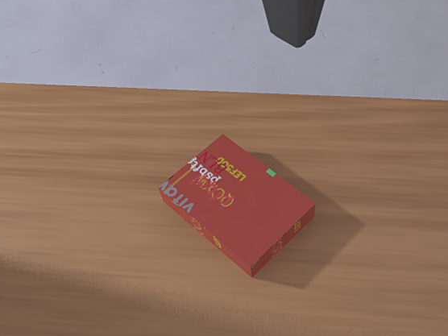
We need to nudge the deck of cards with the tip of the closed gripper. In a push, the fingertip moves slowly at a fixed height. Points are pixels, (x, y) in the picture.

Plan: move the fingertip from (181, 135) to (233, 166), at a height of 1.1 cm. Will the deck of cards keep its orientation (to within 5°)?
No
